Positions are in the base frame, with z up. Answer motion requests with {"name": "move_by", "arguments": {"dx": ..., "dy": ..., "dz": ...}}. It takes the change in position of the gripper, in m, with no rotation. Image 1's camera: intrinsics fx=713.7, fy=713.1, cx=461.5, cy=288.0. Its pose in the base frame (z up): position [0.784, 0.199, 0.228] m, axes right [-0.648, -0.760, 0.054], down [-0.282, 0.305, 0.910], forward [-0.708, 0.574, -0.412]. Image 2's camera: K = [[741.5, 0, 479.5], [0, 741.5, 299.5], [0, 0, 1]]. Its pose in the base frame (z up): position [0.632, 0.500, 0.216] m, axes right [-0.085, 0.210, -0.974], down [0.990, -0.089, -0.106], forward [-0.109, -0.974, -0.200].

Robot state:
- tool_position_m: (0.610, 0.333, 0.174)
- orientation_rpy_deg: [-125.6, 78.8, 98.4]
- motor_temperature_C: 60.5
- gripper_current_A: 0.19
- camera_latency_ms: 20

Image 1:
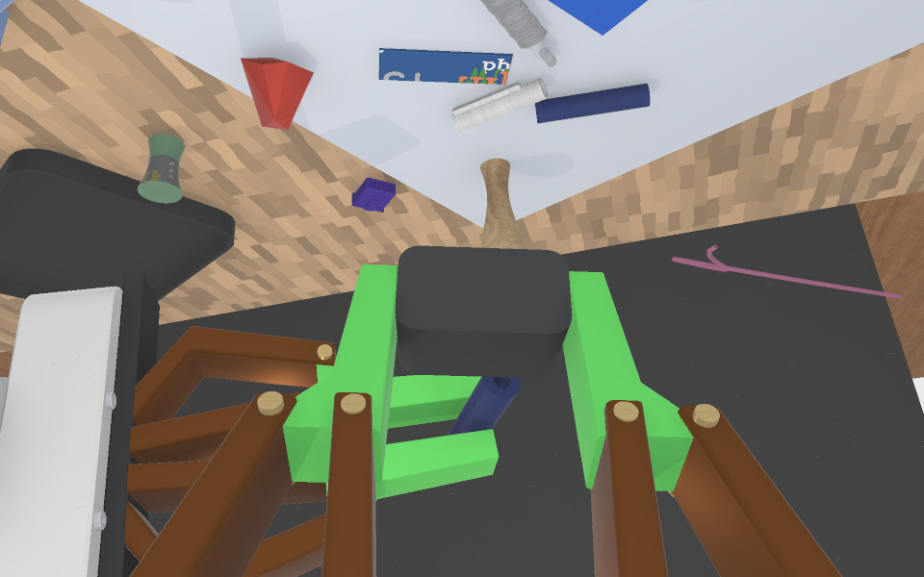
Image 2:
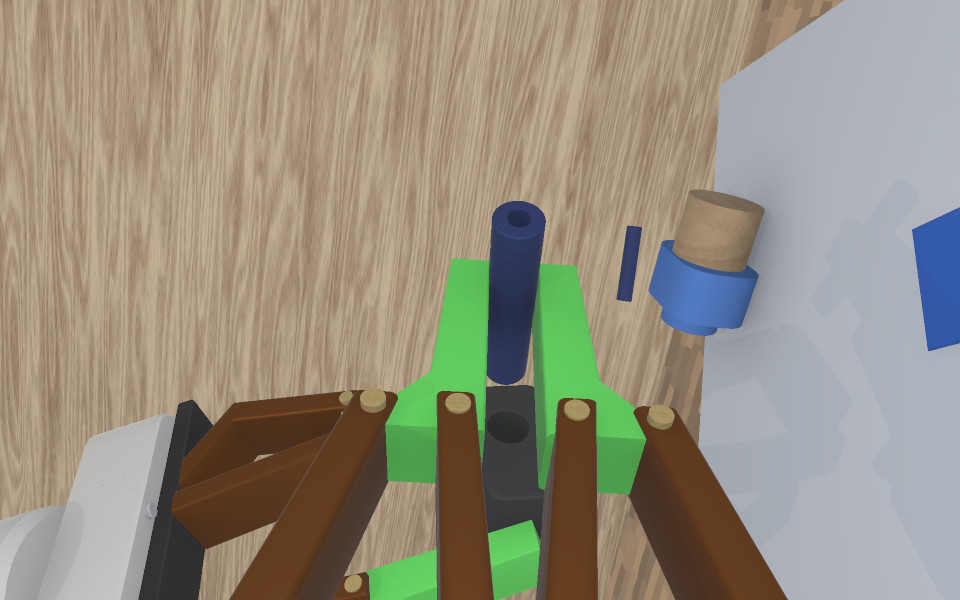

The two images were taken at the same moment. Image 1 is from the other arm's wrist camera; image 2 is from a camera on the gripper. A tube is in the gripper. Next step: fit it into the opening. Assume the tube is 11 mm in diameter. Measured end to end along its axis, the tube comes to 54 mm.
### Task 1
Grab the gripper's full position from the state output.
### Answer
(0.610, 0.333, 0.174)
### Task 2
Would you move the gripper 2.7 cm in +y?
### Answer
{"name": "move_by", "arguments": {"dx": 0.000, "dy": 0.027, "dz": 0.000}}
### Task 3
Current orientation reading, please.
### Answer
[-125.6, 78.8, 98.4]
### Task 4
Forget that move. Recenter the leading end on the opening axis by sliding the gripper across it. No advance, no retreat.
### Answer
{"name": "move_by", "arguments": {"dx": 0.003, "dy": 0.003, "dz": -0.003}}
